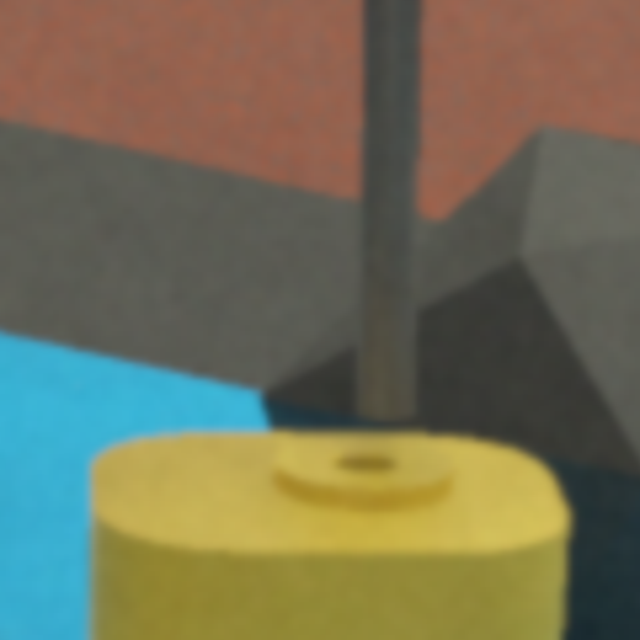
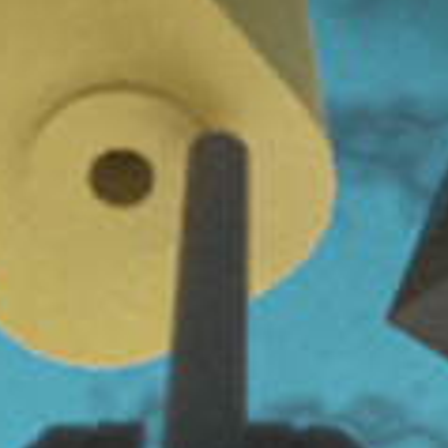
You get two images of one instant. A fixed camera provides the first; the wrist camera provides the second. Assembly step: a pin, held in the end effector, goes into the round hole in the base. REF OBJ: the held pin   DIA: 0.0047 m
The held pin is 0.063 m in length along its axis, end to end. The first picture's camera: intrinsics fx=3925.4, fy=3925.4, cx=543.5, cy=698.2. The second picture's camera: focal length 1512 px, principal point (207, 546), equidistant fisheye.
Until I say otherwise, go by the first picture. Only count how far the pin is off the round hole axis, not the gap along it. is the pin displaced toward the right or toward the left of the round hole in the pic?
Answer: toward the right

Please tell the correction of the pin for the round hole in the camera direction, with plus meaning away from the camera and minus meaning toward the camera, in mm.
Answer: -8 mm
